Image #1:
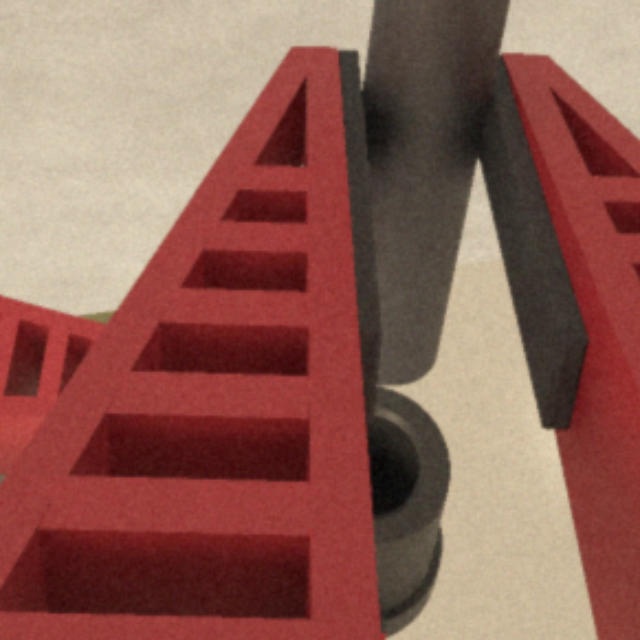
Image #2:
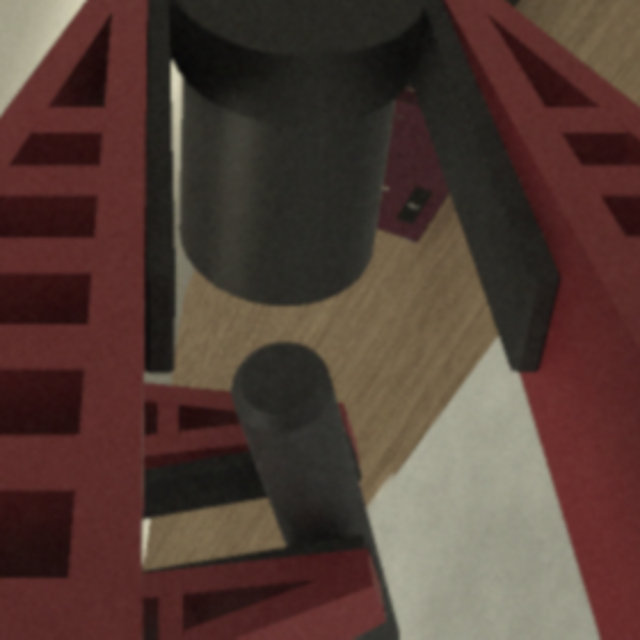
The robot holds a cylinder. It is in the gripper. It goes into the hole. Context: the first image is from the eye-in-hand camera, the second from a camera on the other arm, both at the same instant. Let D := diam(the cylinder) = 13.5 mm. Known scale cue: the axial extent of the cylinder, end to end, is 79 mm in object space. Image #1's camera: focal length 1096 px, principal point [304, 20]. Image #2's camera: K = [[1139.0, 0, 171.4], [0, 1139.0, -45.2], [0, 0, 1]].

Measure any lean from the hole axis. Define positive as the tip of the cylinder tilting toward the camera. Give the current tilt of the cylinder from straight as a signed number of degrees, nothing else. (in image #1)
15

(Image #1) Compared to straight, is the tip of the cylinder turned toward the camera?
Yes

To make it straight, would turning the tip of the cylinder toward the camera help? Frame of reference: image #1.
No

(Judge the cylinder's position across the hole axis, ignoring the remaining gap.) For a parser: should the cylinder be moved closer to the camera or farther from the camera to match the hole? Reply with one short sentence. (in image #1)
It should be moved closer to the camera.

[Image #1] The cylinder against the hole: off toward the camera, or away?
away

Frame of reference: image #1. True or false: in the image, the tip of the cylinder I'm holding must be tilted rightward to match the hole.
True

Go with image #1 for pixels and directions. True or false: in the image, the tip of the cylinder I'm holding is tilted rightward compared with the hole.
False
